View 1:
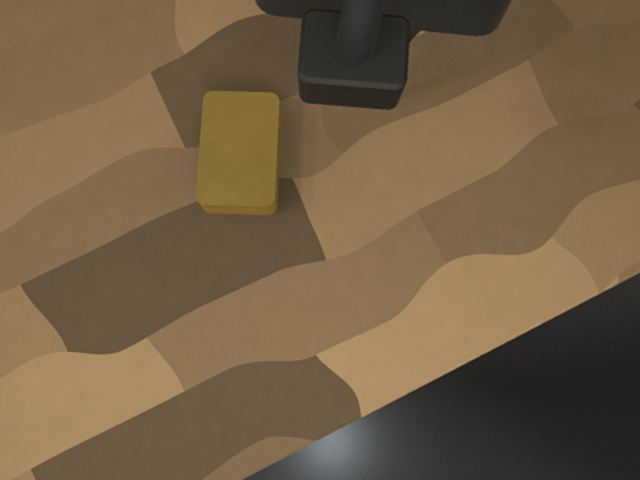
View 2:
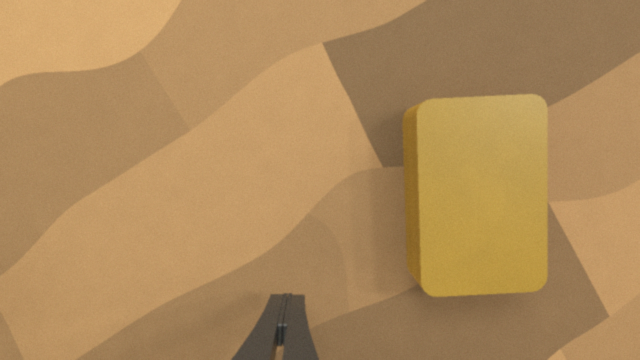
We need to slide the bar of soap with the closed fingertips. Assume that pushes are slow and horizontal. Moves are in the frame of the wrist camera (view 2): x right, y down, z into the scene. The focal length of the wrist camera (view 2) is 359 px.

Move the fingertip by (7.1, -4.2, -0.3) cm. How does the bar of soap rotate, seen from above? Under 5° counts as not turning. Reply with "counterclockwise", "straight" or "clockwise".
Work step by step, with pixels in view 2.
The push goes from (287, 302) to (462, 201).
In view 2, it goes mostly right.
The center of mass is at (470, 194). Projected to the push's height, it's at (476, 195).
The push's line passes through the center of mass.
Pushing right, through the center of mass, slides it with almost no turn.
Answer: straight
